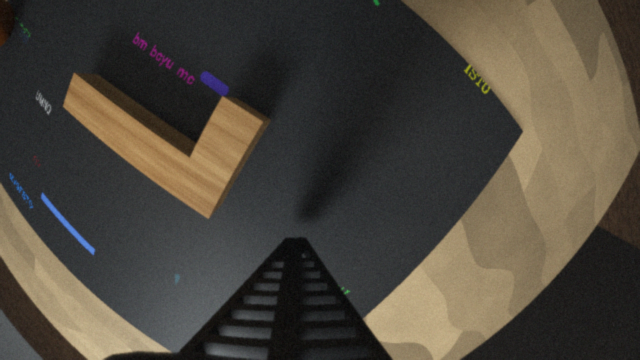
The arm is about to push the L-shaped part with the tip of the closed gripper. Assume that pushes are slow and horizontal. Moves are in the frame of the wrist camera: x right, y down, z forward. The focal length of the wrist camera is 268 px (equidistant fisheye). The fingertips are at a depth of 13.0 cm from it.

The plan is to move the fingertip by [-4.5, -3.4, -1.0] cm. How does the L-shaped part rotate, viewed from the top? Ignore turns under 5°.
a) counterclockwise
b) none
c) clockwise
b

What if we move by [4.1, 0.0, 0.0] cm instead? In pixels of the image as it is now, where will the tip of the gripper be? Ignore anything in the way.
[377, 240]

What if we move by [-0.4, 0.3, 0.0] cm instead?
[288, 247]
